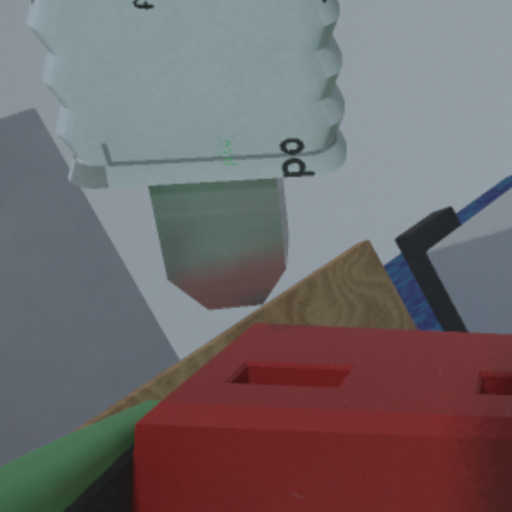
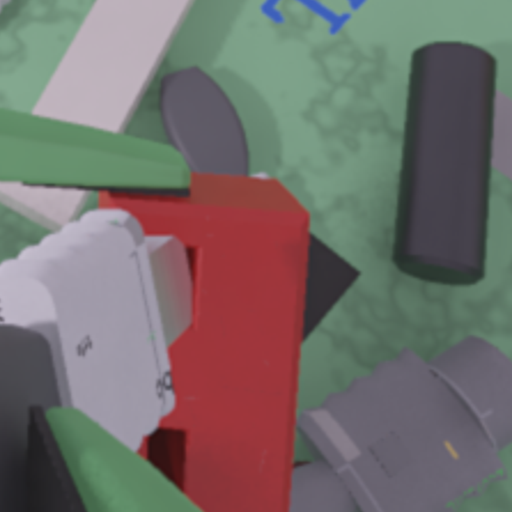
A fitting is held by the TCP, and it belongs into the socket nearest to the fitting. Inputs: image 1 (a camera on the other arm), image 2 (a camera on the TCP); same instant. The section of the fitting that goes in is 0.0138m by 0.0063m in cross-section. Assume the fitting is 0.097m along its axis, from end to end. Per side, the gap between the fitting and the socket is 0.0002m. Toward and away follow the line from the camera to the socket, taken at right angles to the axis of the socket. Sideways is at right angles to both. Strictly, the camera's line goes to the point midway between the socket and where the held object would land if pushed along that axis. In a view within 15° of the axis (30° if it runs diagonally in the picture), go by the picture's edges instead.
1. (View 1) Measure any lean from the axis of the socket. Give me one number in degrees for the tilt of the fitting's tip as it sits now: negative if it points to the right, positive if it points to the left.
-7°
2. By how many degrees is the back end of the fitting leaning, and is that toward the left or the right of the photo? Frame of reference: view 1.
7°, toward the left.
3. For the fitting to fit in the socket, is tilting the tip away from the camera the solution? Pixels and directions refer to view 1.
No
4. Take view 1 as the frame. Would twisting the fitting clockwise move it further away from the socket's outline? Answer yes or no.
No
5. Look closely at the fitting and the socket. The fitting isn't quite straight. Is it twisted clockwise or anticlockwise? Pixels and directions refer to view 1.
anticlockwise
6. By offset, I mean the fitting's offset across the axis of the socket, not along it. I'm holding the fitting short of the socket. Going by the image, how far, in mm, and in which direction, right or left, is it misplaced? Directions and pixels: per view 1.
7.2 mm, left
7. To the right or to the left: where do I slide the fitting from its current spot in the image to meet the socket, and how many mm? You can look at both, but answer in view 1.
To the right, 7.2 mm
